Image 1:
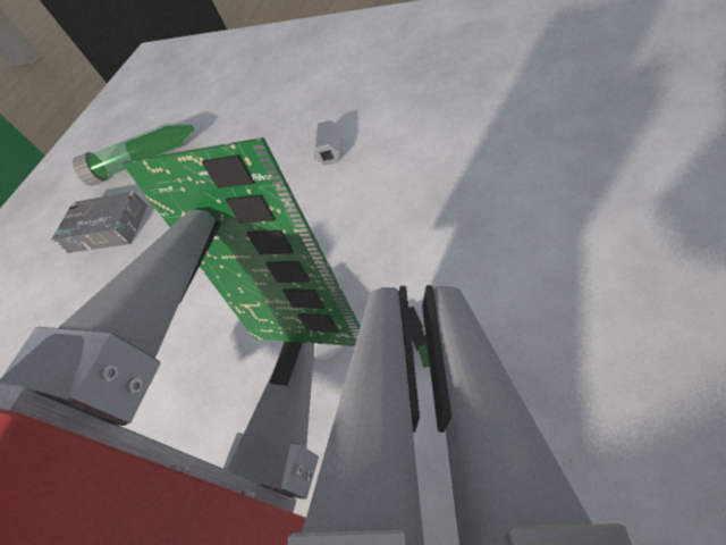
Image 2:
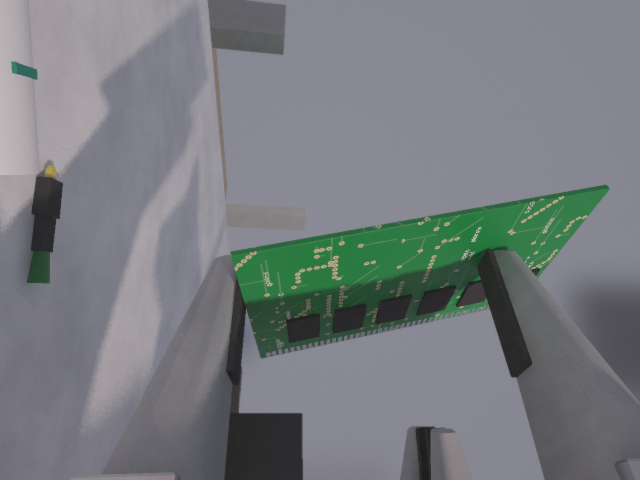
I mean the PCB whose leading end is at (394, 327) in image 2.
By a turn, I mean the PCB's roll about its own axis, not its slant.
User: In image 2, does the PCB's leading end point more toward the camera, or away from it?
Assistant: away
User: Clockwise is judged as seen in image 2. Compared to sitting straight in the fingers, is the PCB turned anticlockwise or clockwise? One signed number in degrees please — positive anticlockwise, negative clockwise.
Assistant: +11
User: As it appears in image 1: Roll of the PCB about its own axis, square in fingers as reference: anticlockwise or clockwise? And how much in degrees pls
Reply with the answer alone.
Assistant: clockwise, 11 degrees
